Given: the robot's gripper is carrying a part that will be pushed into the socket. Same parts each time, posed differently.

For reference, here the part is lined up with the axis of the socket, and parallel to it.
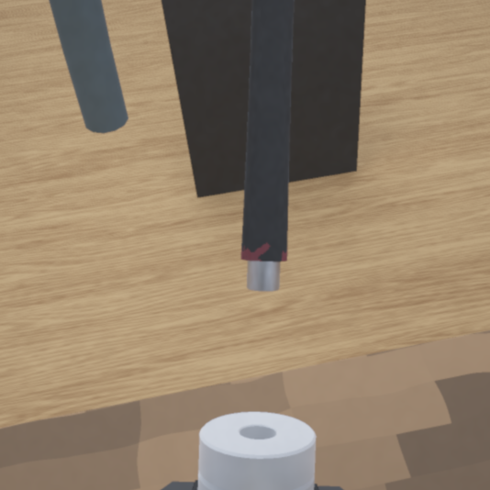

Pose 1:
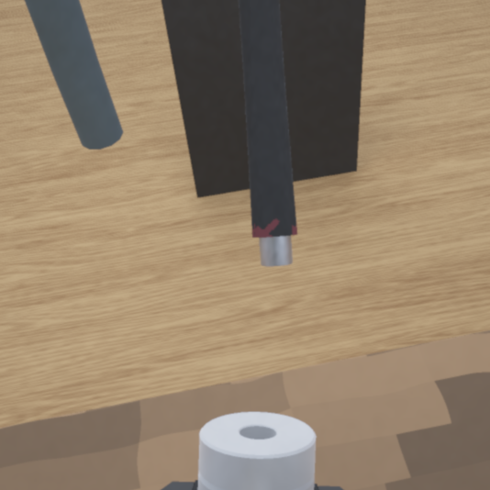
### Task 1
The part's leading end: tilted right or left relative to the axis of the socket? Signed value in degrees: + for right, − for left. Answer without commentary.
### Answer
6
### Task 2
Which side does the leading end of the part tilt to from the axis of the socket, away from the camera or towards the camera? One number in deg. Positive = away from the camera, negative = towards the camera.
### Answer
0
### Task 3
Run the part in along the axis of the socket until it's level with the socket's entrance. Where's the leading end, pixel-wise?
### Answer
[271, 426]
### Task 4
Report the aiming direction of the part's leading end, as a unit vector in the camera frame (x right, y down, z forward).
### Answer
[0.07, 1.00, 0.02]

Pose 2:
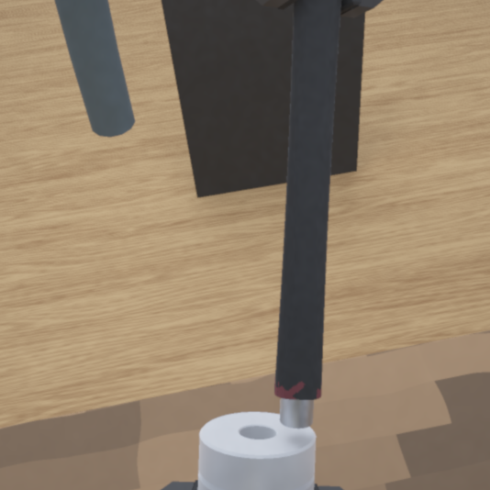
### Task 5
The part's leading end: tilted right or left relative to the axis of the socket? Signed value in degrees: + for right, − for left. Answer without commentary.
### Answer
-1
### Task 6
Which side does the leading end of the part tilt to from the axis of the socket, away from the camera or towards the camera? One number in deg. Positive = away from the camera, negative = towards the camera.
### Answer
2
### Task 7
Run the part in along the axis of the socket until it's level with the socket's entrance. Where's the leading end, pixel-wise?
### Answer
[295, 437]
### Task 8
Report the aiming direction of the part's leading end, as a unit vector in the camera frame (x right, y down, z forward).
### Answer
[-0.05, 1.00, 0.06]

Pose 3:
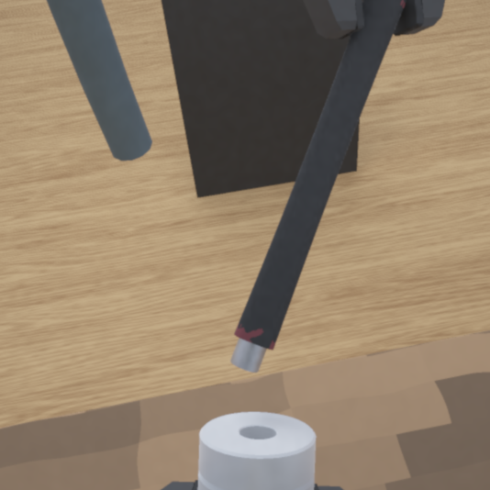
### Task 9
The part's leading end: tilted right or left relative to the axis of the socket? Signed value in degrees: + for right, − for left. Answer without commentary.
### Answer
-19
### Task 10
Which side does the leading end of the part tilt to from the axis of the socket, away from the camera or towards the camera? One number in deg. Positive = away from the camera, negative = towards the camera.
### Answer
-6
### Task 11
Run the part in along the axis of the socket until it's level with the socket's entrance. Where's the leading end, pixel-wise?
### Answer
[242, 411]
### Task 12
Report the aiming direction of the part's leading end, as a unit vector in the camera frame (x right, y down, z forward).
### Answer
[-0.36, 0.93, -0.07]

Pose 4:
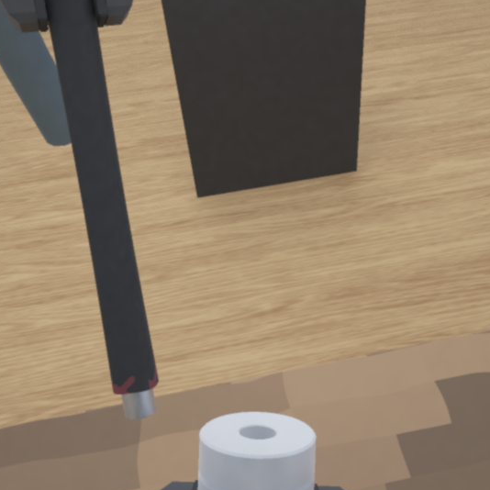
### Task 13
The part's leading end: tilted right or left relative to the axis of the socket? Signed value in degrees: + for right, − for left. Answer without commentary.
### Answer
11
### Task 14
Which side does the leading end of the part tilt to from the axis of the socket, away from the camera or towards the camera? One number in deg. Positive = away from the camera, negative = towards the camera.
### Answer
4
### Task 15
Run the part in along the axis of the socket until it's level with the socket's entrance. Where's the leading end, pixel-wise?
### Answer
[140, 416]
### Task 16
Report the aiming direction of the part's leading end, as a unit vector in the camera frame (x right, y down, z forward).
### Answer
[0.14, 0.98, 0.11]

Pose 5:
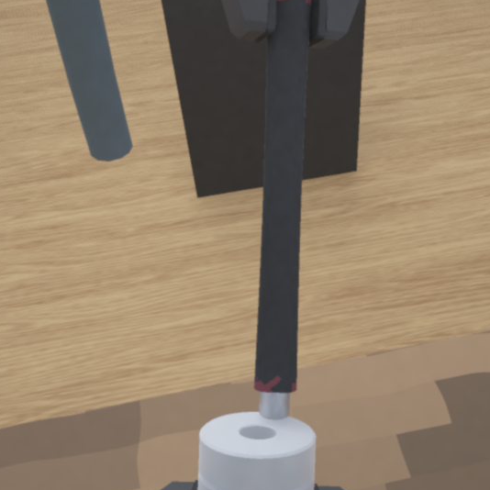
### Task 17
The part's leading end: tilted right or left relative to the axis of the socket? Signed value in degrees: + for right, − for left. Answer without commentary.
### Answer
0
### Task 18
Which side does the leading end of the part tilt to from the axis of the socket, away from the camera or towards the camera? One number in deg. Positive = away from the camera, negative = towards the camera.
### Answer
0
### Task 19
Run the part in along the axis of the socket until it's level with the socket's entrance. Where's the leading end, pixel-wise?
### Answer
[274, 415]
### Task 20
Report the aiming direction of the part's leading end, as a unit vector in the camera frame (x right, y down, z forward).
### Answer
[-0.04, 1.00, 0.03]

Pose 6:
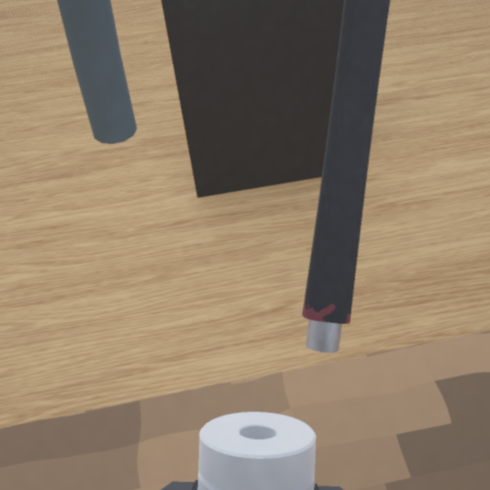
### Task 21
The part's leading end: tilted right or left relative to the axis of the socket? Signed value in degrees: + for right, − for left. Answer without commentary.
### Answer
-5
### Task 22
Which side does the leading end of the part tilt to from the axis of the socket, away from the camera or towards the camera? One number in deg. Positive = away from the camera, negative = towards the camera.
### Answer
1
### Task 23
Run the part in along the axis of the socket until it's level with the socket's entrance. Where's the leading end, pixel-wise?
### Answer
[318, 441]
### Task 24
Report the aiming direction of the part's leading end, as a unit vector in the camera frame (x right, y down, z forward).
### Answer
[-0.12, 0.99, 0.04]

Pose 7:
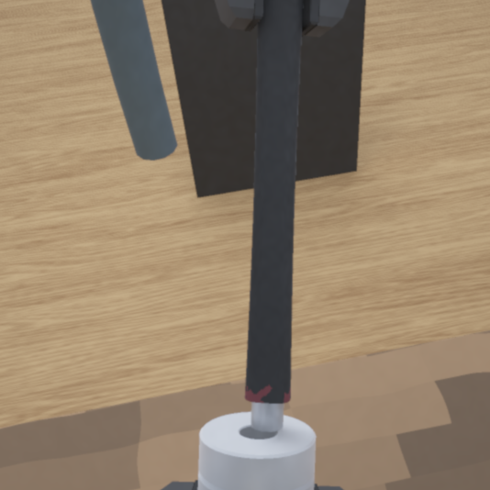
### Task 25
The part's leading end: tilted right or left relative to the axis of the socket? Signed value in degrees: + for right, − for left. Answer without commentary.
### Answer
0
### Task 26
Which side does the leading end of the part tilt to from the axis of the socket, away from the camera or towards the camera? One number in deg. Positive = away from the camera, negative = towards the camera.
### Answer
-1
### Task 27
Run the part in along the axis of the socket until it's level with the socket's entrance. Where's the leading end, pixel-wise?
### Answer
[266, 429]
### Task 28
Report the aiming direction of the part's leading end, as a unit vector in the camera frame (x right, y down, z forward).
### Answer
[-0.03, 1.00, 0.02]
